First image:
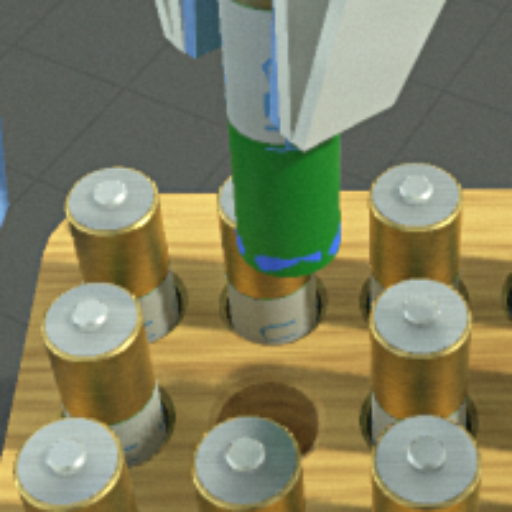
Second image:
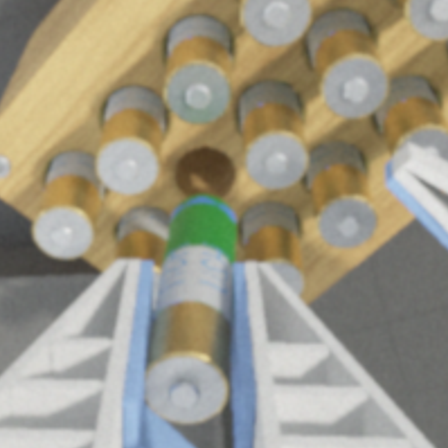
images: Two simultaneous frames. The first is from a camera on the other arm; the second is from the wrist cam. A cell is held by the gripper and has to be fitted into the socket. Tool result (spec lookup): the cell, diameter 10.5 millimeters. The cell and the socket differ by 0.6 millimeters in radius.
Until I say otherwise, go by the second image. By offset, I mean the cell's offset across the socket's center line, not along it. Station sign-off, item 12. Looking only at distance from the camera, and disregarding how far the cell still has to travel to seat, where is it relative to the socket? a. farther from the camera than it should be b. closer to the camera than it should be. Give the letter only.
b

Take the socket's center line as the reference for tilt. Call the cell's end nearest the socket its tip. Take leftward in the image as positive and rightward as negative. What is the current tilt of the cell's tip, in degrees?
-3°

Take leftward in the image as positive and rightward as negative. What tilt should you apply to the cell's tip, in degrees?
3°

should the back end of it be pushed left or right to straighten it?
right

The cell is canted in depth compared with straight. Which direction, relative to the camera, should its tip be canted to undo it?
Toward the camera
